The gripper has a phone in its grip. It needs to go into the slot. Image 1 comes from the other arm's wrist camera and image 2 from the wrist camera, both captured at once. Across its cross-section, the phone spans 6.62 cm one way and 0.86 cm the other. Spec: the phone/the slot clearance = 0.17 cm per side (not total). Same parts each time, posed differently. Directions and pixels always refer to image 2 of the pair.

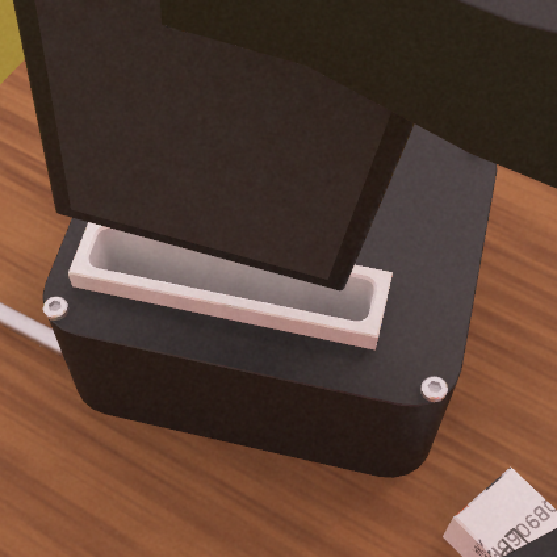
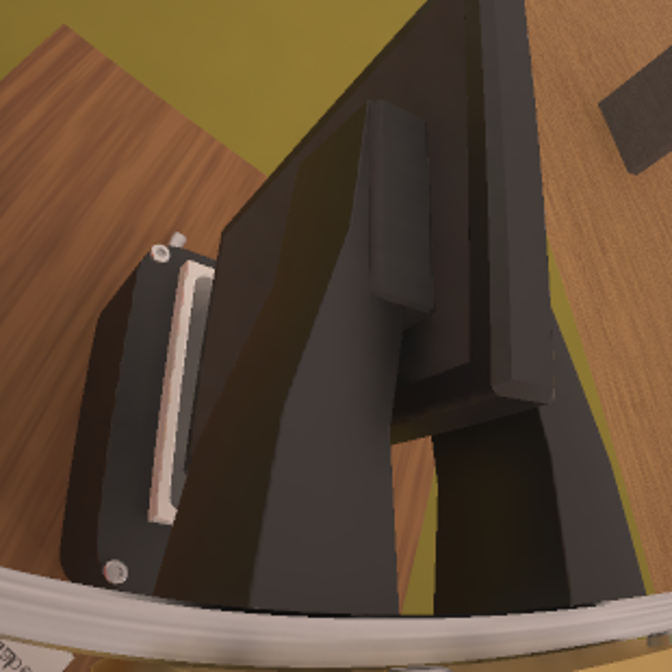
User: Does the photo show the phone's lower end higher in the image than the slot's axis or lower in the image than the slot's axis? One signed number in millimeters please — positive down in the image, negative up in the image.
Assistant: -4.0
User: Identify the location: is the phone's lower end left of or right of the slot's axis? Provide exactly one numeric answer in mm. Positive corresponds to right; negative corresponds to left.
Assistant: -4.5
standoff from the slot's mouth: 18.0 mm

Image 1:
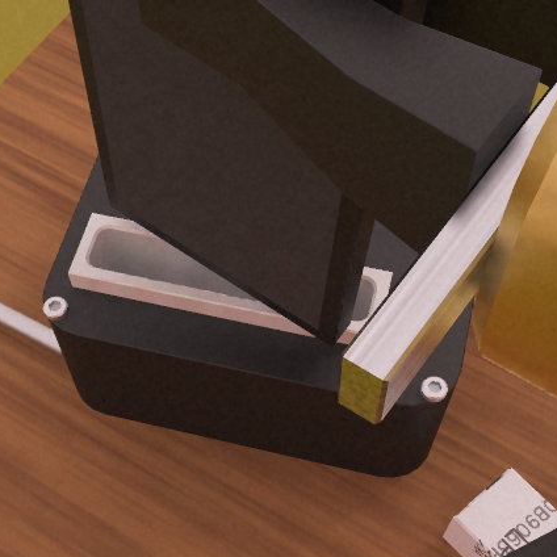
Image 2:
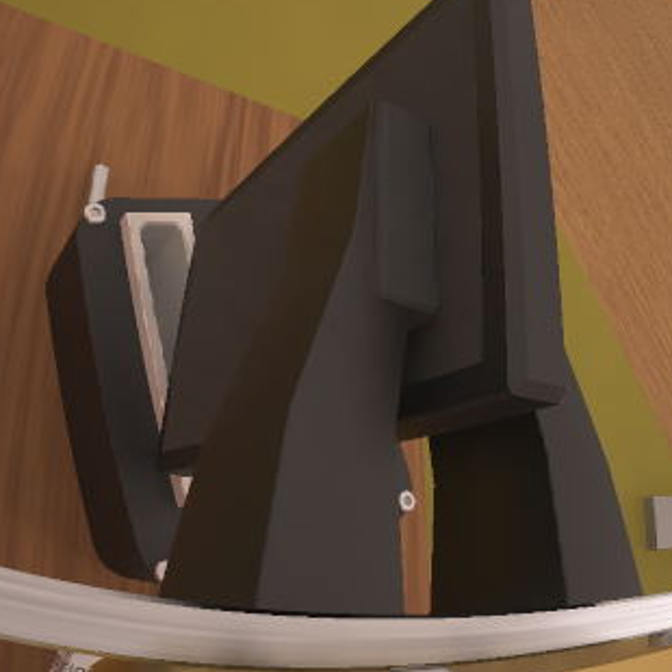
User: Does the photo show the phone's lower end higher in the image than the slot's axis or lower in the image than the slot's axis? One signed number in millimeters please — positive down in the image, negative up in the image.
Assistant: -0.7
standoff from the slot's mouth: 2.8 mm

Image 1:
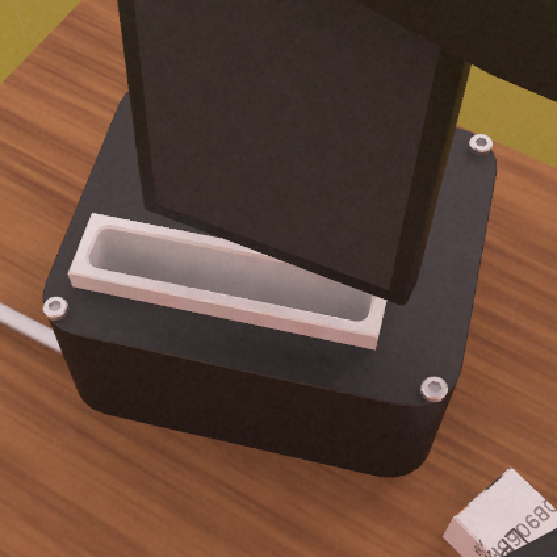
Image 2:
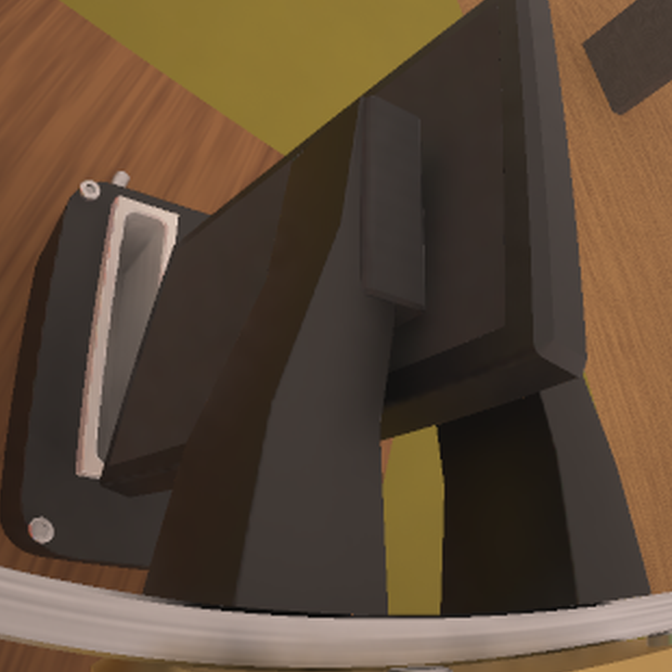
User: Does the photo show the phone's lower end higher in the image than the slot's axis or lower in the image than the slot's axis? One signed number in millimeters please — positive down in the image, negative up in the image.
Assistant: 10.7
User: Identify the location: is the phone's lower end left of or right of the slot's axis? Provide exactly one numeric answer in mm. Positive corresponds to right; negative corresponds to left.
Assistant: 3.3
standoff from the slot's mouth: 10.4 mm

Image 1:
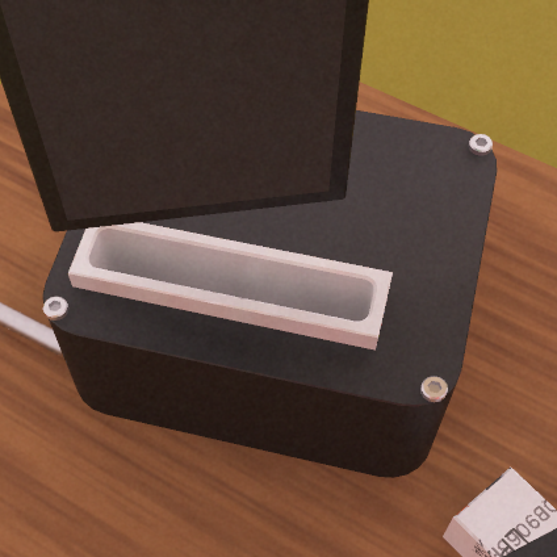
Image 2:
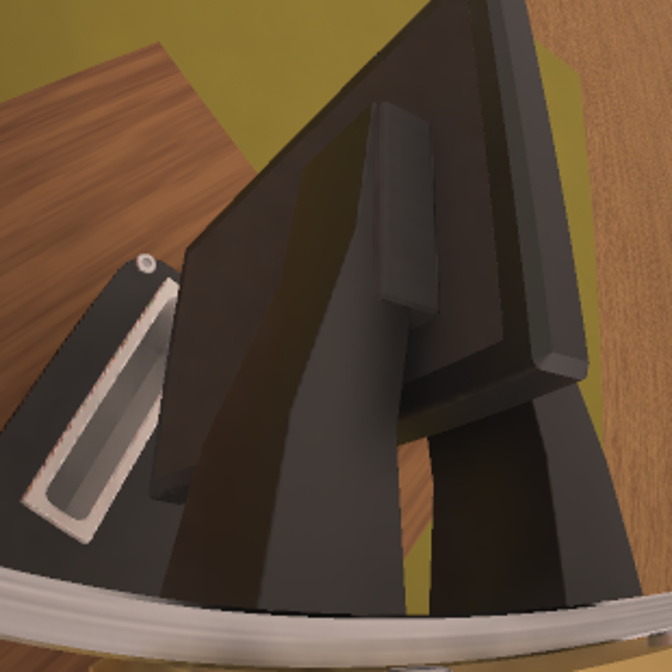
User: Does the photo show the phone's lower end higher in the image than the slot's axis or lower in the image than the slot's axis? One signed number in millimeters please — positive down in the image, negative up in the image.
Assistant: -5.7
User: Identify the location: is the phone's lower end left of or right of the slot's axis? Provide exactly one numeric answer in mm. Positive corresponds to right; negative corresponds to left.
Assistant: 6.4
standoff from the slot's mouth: 19.0 mm
